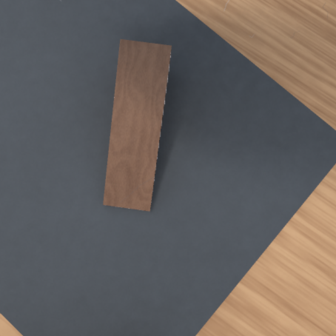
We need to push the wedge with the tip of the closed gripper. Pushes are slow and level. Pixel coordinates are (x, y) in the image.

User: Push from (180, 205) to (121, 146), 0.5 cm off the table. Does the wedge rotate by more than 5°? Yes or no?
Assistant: Yes
